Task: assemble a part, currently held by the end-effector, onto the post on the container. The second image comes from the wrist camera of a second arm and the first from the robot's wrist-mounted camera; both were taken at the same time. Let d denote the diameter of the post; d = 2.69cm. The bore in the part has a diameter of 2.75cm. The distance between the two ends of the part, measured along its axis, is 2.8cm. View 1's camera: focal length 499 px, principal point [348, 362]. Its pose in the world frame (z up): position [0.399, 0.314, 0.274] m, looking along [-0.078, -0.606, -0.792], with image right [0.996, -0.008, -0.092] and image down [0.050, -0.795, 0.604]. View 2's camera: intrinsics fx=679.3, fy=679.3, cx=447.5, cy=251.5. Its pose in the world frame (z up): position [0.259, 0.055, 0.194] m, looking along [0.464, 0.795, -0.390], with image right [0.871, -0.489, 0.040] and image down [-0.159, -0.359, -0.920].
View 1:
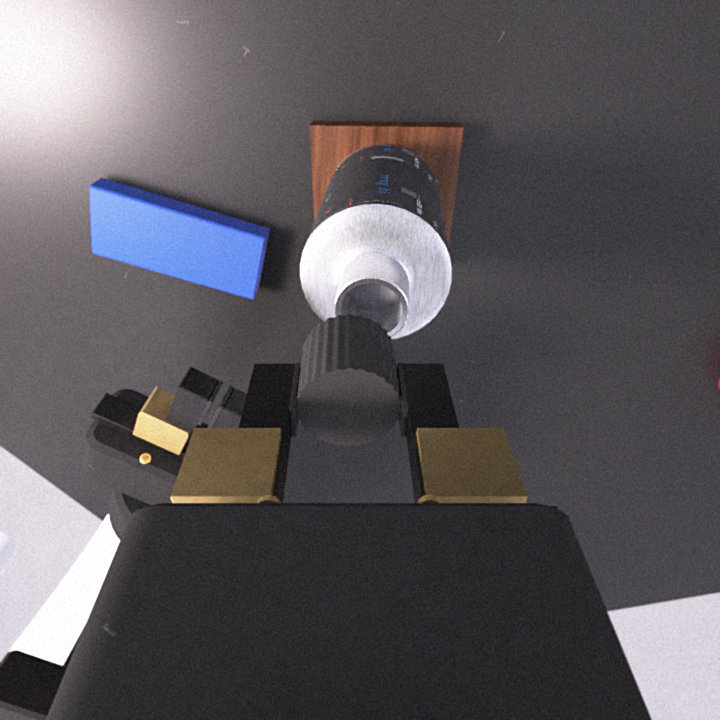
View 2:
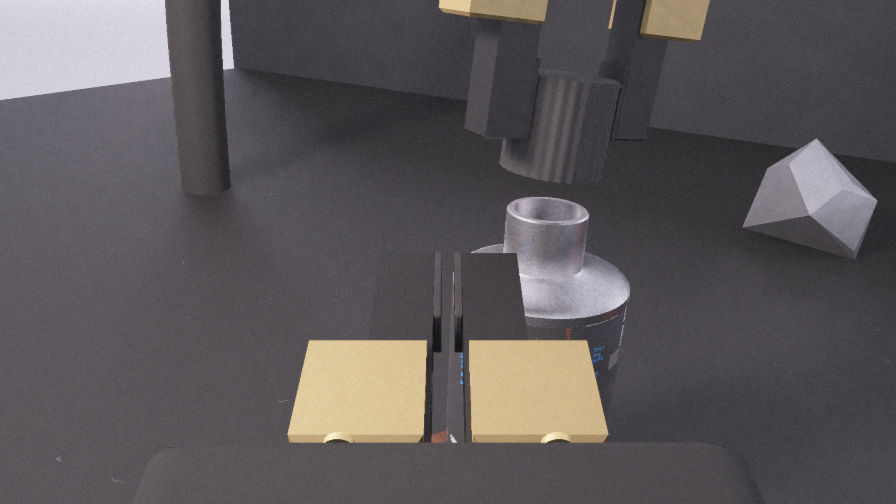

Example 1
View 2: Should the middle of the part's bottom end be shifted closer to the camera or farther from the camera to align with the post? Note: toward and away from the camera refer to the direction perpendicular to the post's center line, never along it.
Farther

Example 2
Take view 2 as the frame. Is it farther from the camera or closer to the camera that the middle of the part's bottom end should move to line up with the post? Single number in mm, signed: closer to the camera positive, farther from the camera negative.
-10

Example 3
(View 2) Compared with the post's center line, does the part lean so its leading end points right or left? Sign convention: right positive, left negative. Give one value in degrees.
-4

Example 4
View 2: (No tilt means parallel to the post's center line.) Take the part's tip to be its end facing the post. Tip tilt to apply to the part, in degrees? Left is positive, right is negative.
-4°

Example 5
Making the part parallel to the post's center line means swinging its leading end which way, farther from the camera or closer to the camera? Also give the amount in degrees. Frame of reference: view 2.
Farther, 3°

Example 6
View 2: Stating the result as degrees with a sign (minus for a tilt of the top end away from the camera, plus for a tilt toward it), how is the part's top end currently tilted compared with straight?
-3°
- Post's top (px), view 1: [371, 310]
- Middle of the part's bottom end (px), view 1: [348, 353]
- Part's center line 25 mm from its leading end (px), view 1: [348, 402]
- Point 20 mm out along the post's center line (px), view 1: [367, 343]
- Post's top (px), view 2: [547, 209]
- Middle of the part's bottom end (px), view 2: [550, 169]
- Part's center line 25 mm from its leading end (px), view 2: [564, 86]
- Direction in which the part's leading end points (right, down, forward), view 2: [-0.12, 0.93, 0.35]
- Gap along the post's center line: 16 mm
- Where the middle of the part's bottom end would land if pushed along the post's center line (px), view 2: [545, 219]
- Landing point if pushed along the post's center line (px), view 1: [352, 327]
